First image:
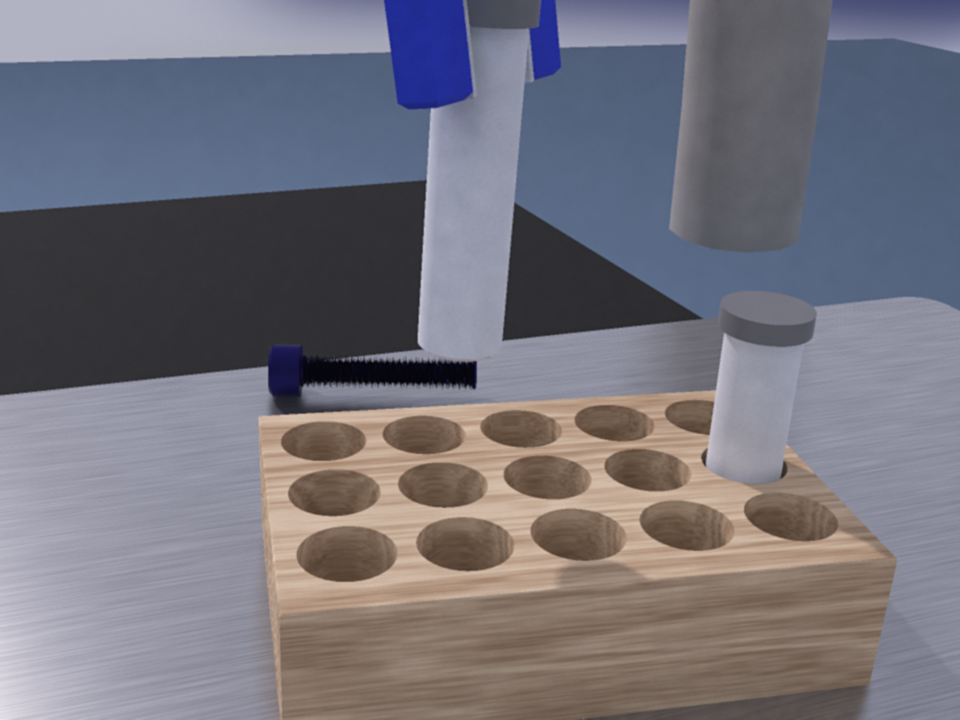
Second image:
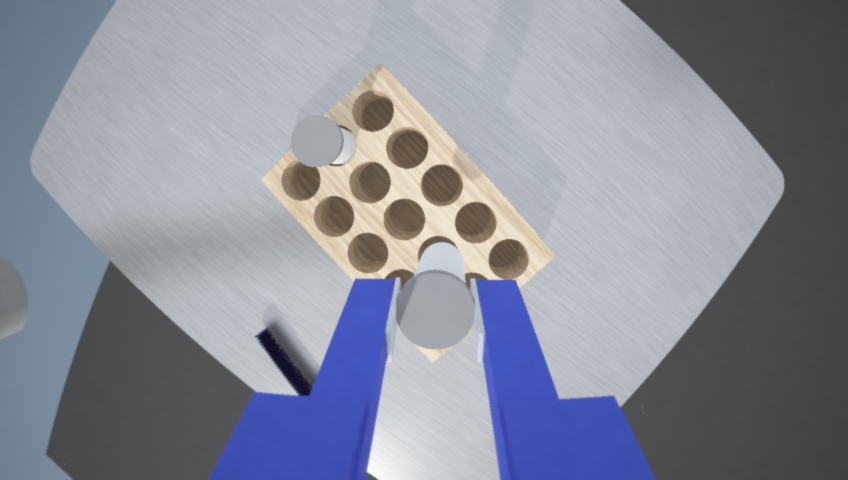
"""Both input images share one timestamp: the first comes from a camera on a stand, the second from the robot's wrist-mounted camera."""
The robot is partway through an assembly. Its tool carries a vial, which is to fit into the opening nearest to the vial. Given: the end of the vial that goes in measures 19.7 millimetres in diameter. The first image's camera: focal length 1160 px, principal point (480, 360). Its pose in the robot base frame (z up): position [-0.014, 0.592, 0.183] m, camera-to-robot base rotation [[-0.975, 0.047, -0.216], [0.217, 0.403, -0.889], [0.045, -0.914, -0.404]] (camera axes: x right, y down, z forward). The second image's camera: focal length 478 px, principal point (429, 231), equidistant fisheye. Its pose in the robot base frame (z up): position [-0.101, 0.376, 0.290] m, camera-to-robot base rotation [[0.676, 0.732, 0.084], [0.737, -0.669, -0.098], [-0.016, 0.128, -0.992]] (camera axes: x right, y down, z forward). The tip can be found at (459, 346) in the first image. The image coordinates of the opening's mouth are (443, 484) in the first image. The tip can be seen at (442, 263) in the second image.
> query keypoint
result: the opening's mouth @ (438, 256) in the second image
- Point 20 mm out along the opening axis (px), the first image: (445, 412)
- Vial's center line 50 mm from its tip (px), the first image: (474, 134)
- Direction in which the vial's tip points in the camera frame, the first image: [-0.07, 0.92, 0.38]
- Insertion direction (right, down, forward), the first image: [-0.05, 0.91, 0.40]
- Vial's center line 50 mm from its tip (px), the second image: (438, 289)
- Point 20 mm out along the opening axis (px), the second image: (438, 263)
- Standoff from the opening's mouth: 38.9 mm
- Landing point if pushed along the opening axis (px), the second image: (441, 249)
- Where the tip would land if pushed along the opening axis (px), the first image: (453, 491)
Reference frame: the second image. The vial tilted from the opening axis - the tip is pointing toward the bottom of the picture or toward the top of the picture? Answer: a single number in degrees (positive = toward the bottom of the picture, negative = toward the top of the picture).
1
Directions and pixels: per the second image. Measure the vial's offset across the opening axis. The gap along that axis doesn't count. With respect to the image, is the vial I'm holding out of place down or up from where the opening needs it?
up
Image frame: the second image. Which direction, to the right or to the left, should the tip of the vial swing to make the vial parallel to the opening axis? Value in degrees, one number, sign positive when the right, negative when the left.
-2
